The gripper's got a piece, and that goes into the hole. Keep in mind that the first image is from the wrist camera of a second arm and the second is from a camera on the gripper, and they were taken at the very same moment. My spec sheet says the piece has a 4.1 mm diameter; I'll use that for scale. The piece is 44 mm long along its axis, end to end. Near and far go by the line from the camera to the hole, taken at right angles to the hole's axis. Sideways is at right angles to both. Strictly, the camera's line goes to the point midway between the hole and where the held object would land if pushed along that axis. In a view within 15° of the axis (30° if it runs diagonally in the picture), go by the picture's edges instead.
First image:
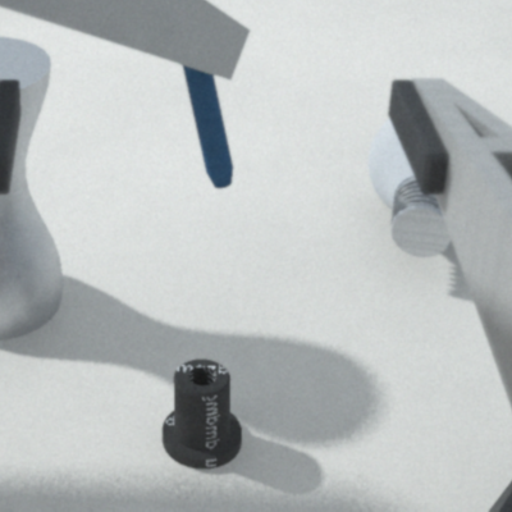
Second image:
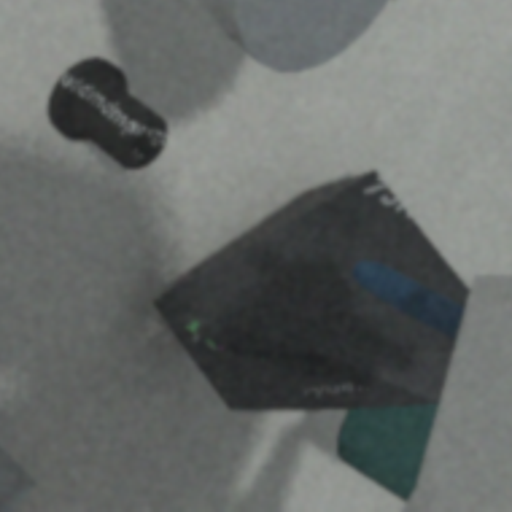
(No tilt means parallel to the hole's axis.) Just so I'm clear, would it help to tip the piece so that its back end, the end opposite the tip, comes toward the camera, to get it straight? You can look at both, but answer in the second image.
No
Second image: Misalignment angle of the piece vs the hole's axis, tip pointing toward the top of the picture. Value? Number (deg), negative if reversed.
-2
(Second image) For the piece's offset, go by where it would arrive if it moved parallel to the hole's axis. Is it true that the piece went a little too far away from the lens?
Yes
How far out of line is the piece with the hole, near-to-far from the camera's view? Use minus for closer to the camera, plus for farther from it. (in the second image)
+2.4 mm
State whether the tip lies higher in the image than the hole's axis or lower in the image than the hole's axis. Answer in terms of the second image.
higher
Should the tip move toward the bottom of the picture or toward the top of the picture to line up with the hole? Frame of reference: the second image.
down
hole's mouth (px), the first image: [202, 376]
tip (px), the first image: [222, 184]
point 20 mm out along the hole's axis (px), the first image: [202, 272]
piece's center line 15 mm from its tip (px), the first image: [202, 92]
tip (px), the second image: [360, 269]
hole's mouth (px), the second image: [145, 144]
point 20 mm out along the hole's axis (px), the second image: [252, 221]
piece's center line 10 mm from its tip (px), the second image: [421, 303]
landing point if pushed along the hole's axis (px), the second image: [164, 137]
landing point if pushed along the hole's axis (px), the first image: [220, 368]
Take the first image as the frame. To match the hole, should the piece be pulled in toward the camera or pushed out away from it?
Pulled in
